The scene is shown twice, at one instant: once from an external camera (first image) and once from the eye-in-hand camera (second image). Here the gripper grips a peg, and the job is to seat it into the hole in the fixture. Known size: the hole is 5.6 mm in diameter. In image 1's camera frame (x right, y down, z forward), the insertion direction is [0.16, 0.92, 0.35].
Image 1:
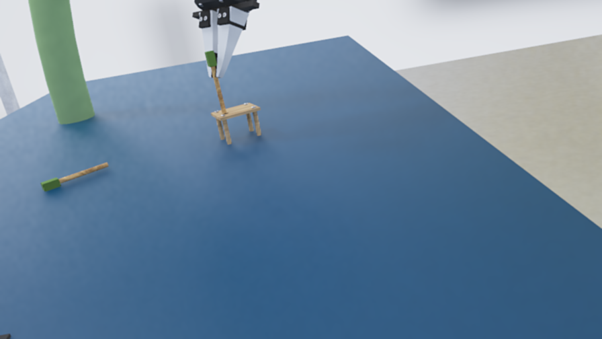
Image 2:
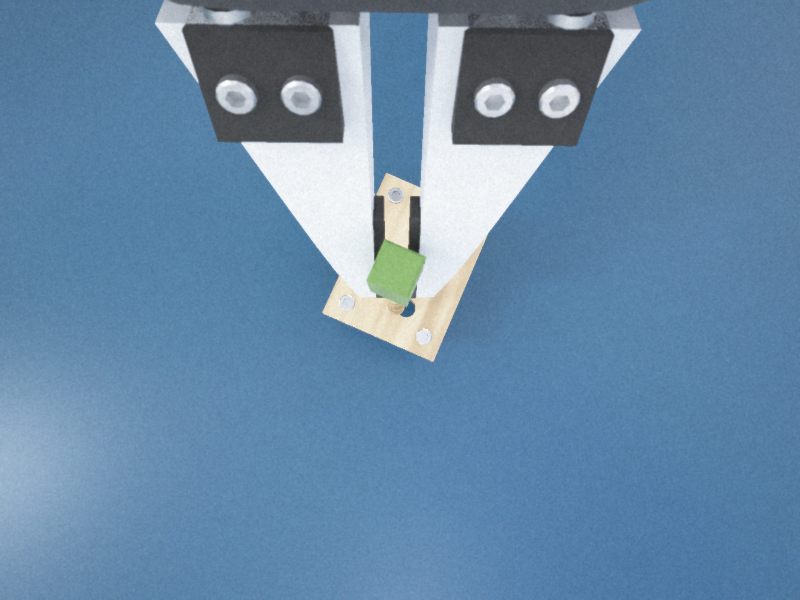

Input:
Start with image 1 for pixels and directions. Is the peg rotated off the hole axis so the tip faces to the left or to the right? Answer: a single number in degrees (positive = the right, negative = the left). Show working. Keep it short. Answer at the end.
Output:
Tip at (224, 112)
50 mm back along its center line: (213, 67)
If it were straight, that would be at (214, 67)
The difference has a component of 1.2 px to the left
At about 0.95 px/mm, that's 1.2 / 0.95 = 1.3 mm
Its top leans asin(1.3 / 50) = 1° that way, so its tip points to the right
Final answer: 1
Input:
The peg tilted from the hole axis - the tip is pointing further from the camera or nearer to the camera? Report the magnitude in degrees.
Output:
Nearer, 2 deg
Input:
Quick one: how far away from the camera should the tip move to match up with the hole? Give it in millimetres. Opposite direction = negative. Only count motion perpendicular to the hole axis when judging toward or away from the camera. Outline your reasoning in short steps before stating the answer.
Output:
Tip at (224, 112), hole at (226, 113)
Gap along the axis ≈ 0.7 mm
Pushed straight in, it lands at (224, 113)
Its miss has a component of 0.5 px further from the camera
Scale that way ≈ 0.21 px/mm
Offset = 0.5 / 0.21 = 2.4 mm
Final answer: -2.4
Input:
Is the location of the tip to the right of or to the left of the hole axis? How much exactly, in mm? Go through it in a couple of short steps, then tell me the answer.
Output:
Tip at (224, 112), hole at (226, 113)
Gap along the axis ≈ 0.7 mm
Pushed straight in, it lands at (224, 113)
Its miss has a component of 1.6 px to the left
Scale that way ≈ 0.92 px/mm
Offset = 1.6 / 0.92 = 1.7 mm
Final answer: Left, 1.7 mm
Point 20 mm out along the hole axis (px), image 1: (222, 95)
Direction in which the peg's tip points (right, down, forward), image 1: [0.19, 0.93, 0.33]
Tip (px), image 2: (396, 306)
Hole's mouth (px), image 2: (406, 307)
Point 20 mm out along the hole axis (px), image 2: (410, 300)
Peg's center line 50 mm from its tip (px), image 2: (396, 282)
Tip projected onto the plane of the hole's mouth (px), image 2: (396, 307)
